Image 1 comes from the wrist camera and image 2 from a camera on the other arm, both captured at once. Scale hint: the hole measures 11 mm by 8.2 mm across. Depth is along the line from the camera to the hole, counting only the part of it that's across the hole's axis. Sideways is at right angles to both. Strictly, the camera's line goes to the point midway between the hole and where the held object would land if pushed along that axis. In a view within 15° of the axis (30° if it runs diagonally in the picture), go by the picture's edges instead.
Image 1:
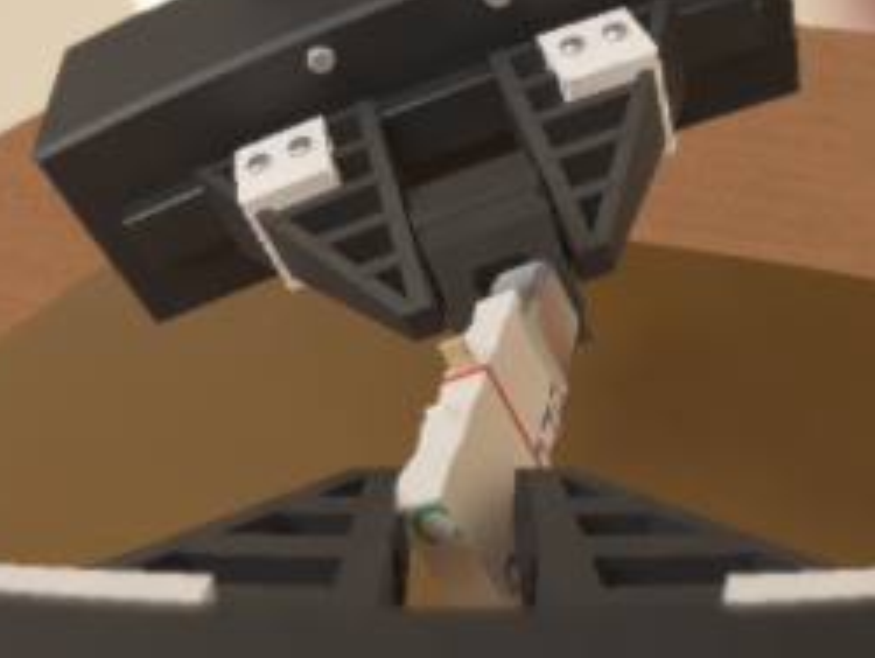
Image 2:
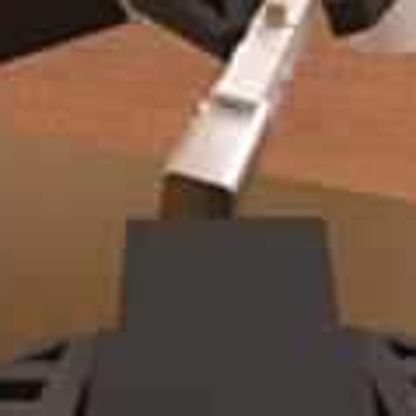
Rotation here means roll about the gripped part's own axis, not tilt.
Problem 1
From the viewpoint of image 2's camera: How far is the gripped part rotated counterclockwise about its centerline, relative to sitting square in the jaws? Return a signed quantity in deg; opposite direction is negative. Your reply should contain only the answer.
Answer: -28.3

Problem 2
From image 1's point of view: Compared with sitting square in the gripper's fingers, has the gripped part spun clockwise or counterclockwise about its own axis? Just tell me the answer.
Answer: counterclockwise

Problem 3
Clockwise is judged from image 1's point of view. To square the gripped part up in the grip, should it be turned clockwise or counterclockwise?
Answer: clockwise
